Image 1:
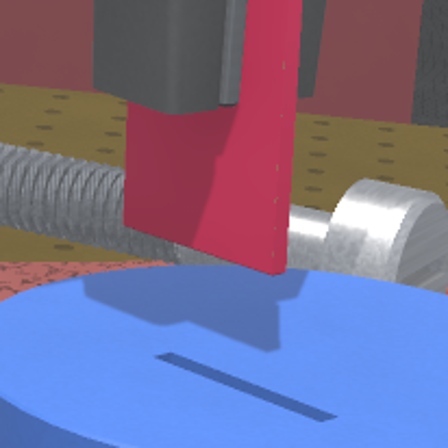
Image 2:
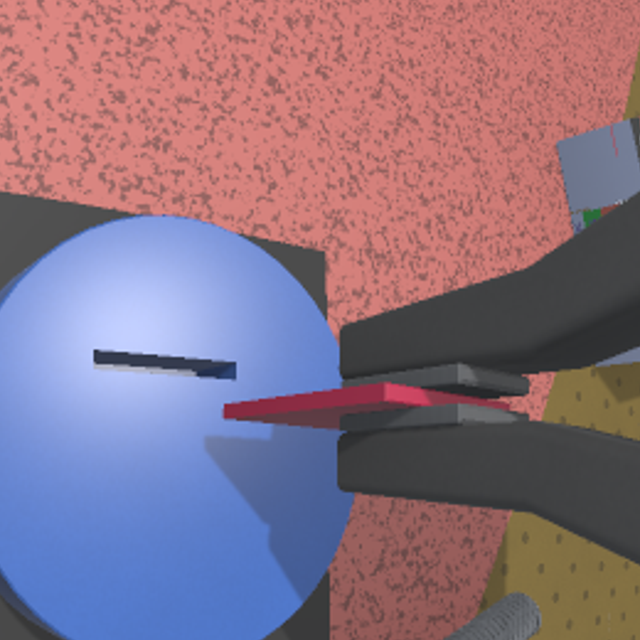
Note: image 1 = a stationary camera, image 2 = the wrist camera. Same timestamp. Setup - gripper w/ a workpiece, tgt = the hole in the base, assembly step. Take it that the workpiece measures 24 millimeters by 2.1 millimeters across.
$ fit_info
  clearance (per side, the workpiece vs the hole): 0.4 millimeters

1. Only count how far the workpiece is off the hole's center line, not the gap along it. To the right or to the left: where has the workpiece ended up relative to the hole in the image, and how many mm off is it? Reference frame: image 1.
To the left, 5.6 mm

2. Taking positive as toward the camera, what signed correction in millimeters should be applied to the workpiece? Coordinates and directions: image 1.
+16.2 mm

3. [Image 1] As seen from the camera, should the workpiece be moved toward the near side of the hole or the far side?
near

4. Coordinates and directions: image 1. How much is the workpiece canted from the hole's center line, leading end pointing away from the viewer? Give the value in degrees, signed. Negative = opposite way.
-1
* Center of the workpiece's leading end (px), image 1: (202,249)
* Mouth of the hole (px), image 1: (243,386)
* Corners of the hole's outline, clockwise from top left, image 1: (152,356), (171,352), (339,416), (320,422)
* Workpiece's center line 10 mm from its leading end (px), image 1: (206,161)
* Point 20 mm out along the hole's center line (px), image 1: (258,205)
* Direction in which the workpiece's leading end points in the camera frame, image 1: [-0.08, 0.93, 0.36]
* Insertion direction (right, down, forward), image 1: [-0.11, 0.92, 0.37]
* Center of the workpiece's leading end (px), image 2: (288,418)
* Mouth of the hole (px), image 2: (168,365)
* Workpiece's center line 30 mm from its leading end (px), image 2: (442,403)
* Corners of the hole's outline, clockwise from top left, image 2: (93,349), (236,362), (236,380), (93,369)
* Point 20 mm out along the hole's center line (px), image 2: (242,347)
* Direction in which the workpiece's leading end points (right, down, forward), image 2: [-0.65, 0.03, 0.76]
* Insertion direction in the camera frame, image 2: [-0.63, 0.03, 0.78]
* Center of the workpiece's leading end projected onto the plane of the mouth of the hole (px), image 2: (250,422)
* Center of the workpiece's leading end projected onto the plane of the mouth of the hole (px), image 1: (196,335)

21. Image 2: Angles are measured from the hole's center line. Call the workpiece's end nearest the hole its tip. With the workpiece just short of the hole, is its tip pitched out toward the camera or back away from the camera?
Out toward the camera

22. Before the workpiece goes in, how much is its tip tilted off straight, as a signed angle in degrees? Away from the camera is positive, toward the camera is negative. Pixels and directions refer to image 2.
-2°
